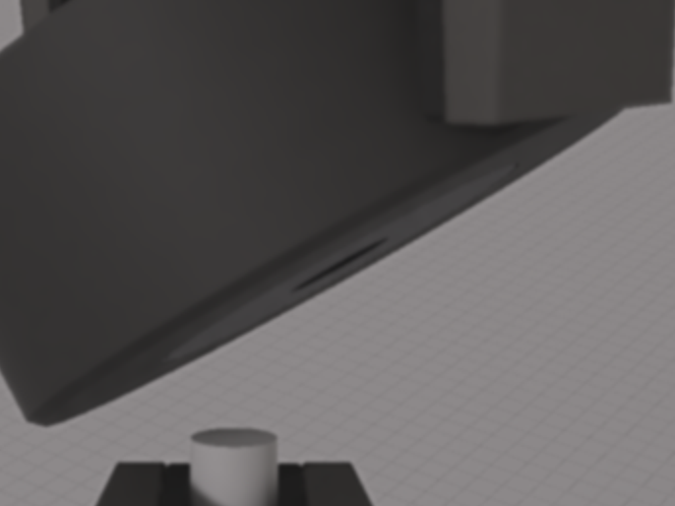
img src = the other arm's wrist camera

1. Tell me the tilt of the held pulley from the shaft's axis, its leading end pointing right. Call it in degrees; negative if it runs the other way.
29
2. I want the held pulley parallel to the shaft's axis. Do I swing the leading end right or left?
Left
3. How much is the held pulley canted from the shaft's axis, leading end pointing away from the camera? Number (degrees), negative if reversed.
-12
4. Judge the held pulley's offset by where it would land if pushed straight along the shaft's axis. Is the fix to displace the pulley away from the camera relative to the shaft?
Yes
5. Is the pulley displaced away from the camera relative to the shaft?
No
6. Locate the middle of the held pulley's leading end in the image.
(339,265)
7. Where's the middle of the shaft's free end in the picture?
(234,437)
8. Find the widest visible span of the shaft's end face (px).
87
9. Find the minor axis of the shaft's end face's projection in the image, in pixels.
20
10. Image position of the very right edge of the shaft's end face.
(277,437)
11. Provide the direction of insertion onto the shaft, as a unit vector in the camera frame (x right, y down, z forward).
[0.00, 0.99, 0.11]
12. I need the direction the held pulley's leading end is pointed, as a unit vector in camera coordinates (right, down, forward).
[0.48, 0.87, -0.10]
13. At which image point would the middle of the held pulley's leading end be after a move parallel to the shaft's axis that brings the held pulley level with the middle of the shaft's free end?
(338,446)
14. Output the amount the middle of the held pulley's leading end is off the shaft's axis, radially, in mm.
8.6
